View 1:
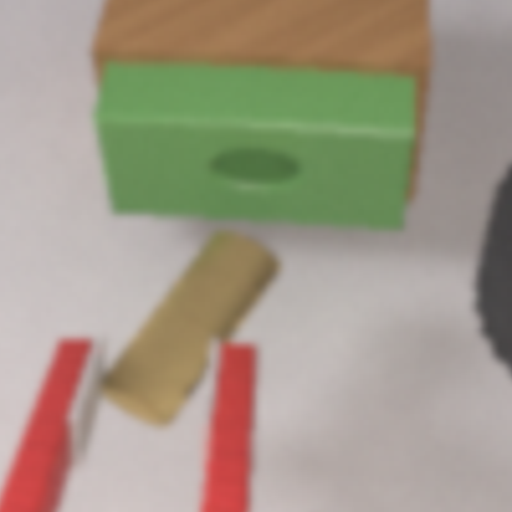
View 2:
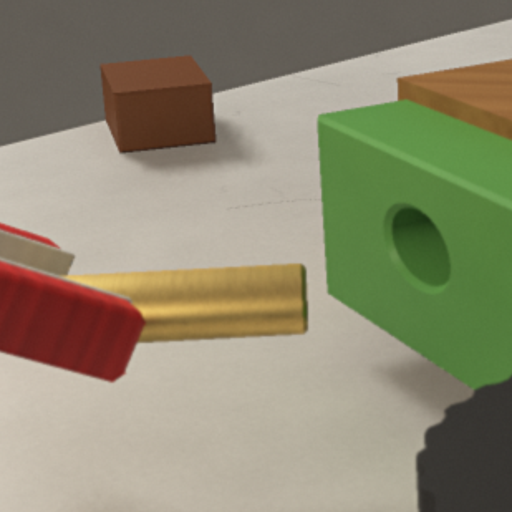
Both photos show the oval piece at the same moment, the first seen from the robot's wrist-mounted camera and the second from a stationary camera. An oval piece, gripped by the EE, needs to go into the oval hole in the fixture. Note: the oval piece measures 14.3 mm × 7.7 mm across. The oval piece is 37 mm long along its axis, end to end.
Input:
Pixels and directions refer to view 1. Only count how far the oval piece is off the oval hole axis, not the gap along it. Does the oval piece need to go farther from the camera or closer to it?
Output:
Closer to the camera, by 3.4 mm.
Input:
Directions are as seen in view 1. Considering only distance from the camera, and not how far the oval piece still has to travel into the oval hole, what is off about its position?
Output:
It is too far from the camera
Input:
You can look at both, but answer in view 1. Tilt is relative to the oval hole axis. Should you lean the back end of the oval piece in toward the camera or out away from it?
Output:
toward
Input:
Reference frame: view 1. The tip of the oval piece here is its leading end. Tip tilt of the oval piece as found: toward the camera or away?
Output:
As found, the tip is tilted 2° toward the camera.
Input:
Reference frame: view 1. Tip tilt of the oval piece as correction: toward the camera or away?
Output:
As correction, the tip should be tilted 2° away from the camera.
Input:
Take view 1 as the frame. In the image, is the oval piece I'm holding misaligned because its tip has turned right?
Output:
Yes
